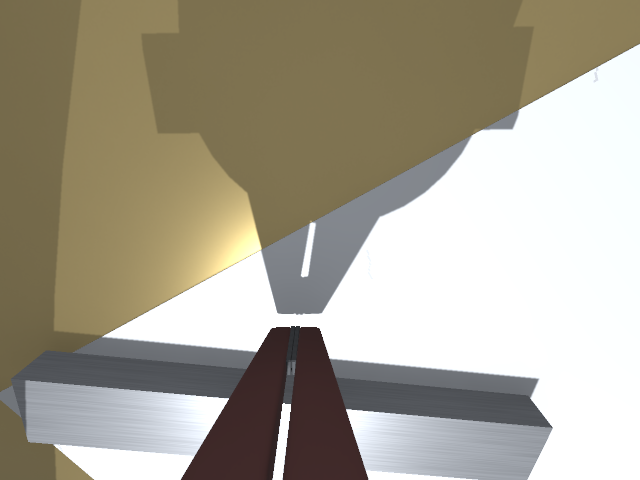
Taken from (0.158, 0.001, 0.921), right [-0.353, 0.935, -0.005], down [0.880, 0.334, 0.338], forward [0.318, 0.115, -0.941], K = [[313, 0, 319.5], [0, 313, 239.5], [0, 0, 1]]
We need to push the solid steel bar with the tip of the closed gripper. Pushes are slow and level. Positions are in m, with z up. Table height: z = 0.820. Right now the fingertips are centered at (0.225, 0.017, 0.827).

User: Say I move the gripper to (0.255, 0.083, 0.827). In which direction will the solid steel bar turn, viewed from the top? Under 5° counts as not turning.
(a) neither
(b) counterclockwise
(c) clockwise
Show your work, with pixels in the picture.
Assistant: The push goes from (295, 332) to (423, 438).
In the picture, it goes mostly right.
The center of mass is at (288, 417).
The push's line passes above the center of mass.
Pushing right, above the center of mass, turns it clockwise.
Answer: c

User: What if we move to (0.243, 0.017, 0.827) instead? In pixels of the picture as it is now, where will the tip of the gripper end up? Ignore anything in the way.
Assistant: (279, 371)

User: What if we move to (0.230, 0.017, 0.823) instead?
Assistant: (291, 336)

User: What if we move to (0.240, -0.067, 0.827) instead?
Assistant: (49, 292)

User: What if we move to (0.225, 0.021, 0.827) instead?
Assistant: (306, 335)
